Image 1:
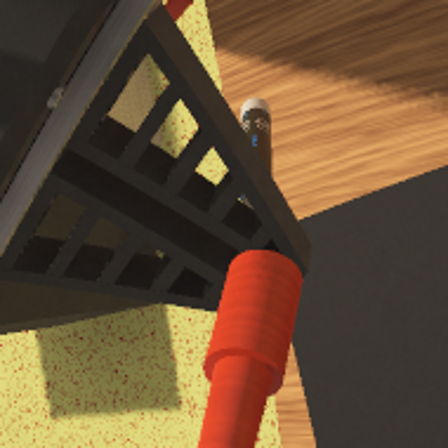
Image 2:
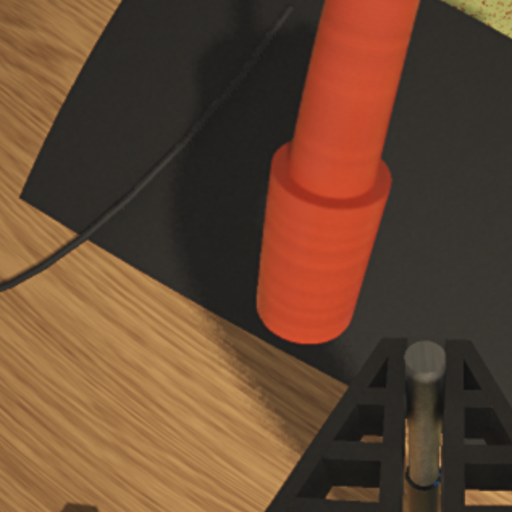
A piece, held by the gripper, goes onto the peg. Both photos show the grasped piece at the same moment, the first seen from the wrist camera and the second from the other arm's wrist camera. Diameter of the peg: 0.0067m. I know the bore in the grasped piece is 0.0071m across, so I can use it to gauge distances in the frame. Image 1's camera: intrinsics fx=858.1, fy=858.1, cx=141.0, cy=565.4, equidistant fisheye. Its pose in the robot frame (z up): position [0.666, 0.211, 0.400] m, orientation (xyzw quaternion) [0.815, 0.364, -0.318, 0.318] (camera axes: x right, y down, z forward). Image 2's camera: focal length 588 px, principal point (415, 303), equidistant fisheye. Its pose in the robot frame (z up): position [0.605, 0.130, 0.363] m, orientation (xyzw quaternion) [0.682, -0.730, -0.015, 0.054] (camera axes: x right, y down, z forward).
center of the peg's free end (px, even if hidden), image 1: (254, 291)
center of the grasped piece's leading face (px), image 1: (265, 275)
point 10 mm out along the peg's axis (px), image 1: (253, 319)
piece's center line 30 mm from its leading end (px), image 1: (234, 412)
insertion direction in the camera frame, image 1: [0.11, -0.78, 0.61]
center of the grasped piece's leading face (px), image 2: (304, 305)
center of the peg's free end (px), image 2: (425, 356)
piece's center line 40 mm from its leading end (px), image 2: (367, 17)
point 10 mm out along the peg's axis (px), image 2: (425, 317)
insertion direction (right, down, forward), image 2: [0.01, 0.67, 0.74]
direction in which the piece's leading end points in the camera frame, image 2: [-0.26, 0.64, 0.72]
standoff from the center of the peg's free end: 21.4 mm
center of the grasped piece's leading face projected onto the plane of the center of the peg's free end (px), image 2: (325, 395)
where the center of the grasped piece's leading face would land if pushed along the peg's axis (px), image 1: (265, 217)
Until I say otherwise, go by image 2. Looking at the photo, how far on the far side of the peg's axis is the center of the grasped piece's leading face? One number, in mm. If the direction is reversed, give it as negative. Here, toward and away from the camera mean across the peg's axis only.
-5.6
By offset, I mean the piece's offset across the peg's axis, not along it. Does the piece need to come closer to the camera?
No.
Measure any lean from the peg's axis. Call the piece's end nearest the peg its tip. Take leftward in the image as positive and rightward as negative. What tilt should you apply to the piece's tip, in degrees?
-15.3°
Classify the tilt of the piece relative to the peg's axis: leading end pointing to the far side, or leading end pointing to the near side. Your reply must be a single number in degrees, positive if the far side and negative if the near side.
2.7
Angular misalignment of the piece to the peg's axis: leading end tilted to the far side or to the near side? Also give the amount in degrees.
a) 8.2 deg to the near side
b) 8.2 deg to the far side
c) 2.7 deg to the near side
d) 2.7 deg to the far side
d
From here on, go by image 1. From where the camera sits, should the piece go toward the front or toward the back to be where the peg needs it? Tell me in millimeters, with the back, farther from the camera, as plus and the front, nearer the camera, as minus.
+17.6 mm
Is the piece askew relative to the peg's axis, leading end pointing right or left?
right
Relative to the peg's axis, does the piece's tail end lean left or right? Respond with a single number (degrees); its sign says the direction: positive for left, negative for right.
8.9
